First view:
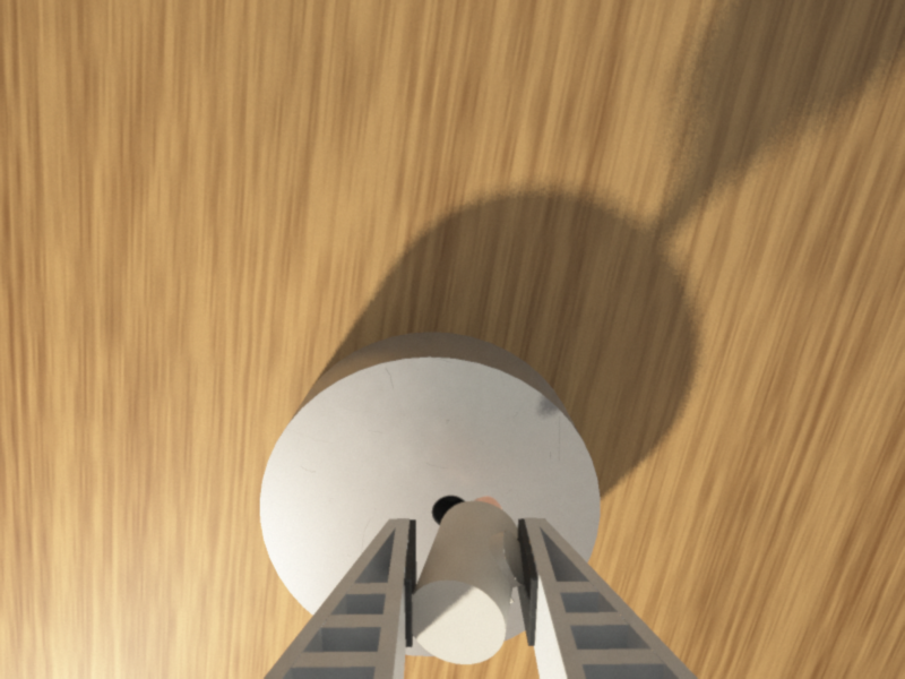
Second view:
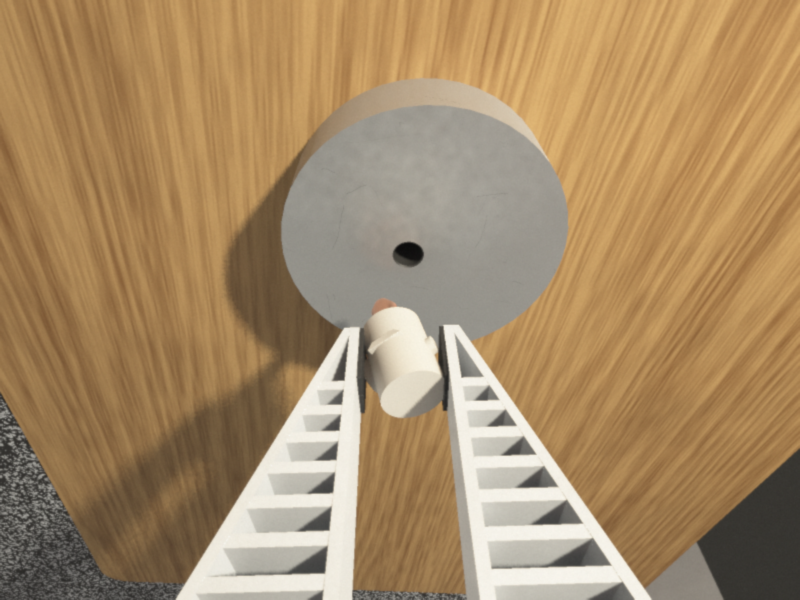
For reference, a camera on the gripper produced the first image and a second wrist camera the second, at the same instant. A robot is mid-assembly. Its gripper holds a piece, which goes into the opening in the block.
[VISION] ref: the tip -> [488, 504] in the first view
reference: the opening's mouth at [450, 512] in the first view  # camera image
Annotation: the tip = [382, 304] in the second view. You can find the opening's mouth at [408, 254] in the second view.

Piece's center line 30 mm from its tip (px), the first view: [465, 588]
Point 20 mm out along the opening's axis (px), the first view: [452, 559]
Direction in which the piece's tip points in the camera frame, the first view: [0.21, -0.27, 0.94]
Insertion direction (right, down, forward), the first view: [-0.02, -0.27, 0.96]
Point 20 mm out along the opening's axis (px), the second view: [410, 292]
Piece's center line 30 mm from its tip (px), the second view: [405, 370]
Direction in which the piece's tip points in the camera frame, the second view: [-0.24, -0.61, 0.76]
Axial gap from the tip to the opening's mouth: 12.8 mm
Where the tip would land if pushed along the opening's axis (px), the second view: [382, 280]
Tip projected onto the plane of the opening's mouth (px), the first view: [484, 478]
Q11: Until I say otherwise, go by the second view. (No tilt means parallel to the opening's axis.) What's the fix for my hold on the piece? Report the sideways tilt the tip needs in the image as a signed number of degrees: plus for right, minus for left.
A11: 13.2°
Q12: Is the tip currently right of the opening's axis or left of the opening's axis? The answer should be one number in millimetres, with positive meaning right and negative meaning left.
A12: -8.8
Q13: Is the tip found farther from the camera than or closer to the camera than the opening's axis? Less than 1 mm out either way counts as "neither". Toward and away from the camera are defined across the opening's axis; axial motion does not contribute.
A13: Farther
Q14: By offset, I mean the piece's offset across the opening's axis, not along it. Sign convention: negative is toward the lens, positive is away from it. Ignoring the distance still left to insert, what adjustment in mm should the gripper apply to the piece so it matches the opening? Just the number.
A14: -10.3
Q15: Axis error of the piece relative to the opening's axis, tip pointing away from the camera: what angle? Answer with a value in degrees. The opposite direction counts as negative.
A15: 0.7
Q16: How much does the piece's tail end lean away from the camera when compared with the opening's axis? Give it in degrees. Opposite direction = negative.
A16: -0.7
